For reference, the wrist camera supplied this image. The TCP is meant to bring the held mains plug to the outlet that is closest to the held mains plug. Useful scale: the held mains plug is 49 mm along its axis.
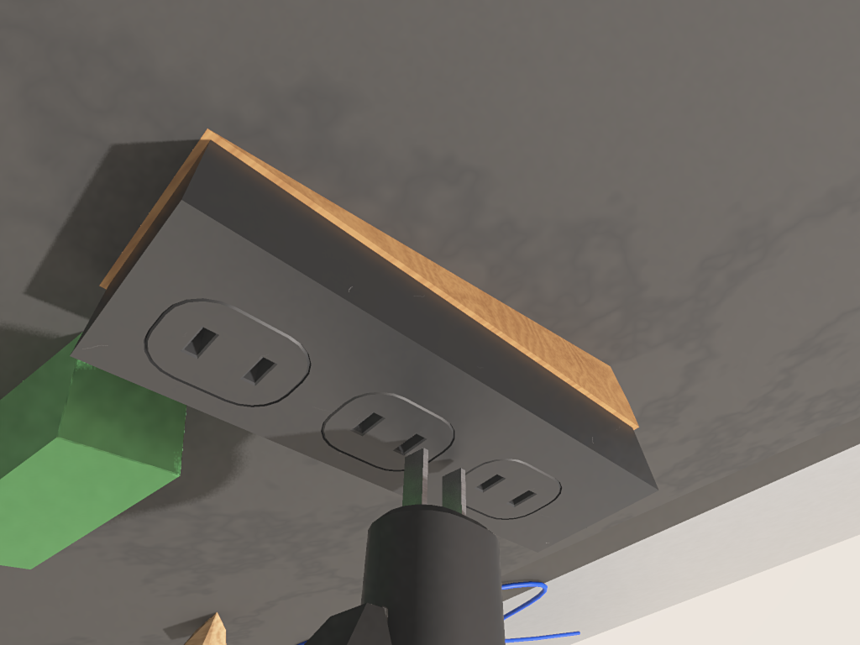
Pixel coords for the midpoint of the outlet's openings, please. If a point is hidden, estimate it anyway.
(389, 434)

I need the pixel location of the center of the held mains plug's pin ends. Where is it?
(435, 462)

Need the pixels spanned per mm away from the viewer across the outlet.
2.6

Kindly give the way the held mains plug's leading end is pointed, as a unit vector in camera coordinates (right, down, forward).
[0.02, -0.73, 0.69]

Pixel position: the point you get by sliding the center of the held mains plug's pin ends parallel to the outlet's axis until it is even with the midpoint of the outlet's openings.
(434, 455)

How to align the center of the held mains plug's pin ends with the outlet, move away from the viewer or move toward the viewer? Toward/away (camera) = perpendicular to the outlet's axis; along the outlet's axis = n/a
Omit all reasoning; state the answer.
toward

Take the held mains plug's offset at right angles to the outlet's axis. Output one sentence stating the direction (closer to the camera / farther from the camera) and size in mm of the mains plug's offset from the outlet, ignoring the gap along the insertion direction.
The mains plug is 9.4 mm farther from the camera.

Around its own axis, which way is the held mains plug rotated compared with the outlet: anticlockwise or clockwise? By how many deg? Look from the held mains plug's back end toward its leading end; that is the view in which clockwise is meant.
2 degrees clockwise

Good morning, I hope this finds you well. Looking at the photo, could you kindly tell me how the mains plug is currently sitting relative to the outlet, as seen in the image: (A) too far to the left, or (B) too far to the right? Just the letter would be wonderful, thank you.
B

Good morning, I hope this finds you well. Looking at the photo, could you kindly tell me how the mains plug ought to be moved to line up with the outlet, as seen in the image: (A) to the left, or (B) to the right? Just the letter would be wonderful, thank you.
A

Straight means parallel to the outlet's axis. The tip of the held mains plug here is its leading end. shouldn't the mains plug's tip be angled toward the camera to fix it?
no

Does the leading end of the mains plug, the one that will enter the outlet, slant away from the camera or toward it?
toward

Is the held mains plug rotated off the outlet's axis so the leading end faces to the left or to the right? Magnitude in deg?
6 degrees right

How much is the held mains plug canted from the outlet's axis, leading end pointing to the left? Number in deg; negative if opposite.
-6
